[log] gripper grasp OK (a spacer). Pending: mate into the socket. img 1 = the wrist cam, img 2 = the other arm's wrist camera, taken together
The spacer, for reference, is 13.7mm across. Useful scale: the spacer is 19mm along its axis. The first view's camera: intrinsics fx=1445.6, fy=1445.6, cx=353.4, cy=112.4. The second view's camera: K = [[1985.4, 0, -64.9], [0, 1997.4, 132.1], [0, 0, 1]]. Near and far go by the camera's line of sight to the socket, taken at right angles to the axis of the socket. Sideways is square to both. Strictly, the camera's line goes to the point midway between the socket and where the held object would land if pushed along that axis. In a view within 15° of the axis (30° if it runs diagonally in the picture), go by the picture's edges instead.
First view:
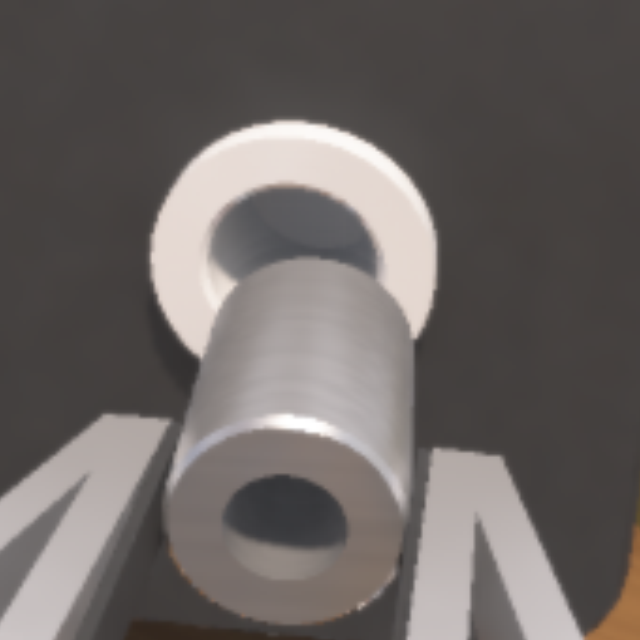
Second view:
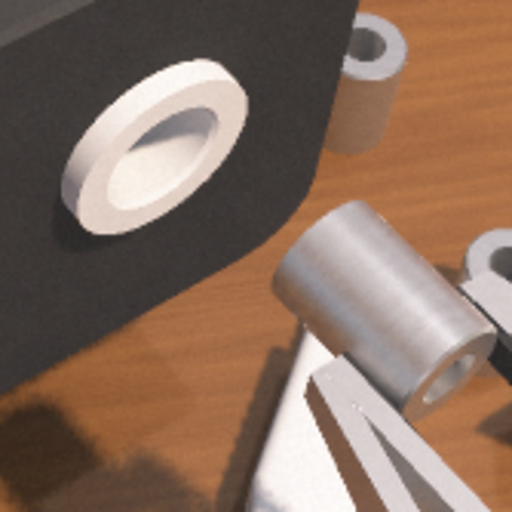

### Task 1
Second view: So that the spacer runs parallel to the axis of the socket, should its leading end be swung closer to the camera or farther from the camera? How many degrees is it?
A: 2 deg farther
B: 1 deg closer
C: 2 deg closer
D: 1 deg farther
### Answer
A
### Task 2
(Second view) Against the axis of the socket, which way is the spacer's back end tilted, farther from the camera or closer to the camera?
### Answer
farther
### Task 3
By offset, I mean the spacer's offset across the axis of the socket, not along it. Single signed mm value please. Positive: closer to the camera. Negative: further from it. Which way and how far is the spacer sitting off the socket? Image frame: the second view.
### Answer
2.2
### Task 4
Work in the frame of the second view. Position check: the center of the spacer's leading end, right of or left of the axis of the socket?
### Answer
right
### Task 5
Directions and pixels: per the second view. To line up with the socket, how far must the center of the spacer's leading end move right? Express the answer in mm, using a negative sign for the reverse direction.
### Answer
-6.1
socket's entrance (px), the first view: (291, 270)
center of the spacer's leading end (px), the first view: (311, 350)
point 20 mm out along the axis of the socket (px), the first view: (249, 398)
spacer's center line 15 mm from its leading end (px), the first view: (291, 483)
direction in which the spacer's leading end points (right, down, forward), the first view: [0.05, -0.35, 0.93]
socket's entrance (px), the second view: (163, 158)
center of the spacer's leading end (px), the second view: (320, 249)
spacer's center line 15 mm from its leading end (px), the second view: (420, 349)
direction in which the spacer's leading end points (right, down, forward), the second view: [-0.58, -0.65, 0.49]
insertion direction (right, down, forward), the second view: [-0.54, -0.67, 0.52]
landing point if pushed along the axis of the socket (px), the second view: (198, 115)
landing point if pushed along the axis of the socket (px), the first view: (346, 220)
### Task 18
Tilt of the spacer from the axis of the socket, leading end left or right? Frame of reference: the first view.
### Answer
left
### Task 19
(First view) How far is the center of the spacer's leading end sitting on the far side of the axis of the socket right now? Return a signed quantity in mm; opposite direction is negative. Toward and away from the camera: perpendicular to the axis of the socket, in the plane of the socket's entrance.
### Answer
-5.7
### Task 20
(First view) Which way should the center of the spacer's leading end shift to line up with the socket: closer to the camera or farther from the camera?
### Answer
farther
